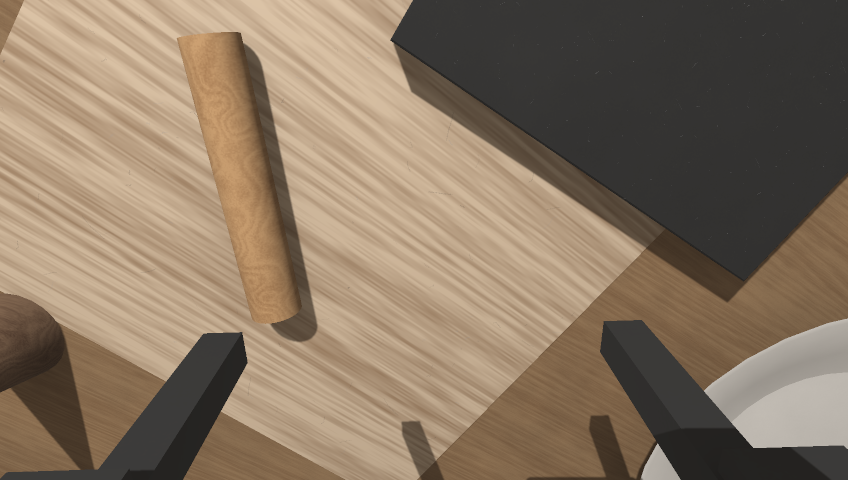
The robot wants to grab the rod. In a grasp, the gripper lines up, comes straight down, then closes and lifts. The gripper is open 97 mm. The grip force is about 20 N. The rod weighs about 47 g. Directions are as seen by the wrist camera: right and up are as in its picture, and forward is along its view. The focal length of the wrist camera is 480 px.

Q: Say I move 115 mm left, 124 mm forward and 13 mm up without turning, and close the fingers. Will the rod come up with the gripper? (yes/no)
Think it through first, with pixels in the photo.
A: Open fingertips: (115, 270) and (298, 264)
Their height above the table: 11 mm
Way in: clear.
The fingers overlap it by 16 mm from their tips.
Width at the pads: 26 mm
Once gripped, the pads press on it head-on.
Weight: about 47 g
Center of mass: (246, 187), 44 mm horizontally from the middle of where it's gripped
The pads can hold that.
Answer: yes

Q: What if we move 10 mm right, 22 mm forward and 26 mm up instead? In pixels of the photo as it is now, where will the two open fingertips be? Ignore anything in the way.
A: (301, 248) and (604, 239)

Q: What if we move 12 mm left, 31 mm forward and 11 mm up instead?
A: (243, 292) and (530, 283)
